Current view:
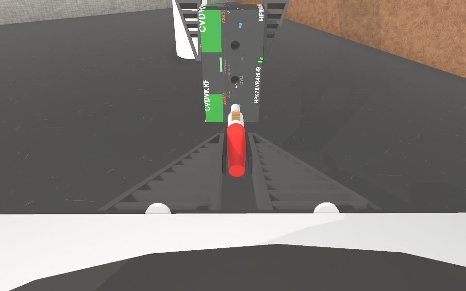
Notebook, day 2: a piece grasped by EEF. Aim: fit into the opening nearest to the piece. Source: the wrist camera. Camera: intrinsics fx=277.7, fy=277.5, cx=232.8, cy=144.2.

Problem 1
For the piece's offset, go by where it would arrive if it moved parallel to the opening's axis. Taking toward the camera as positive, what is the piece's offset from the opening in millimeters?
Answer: -4.8 mm
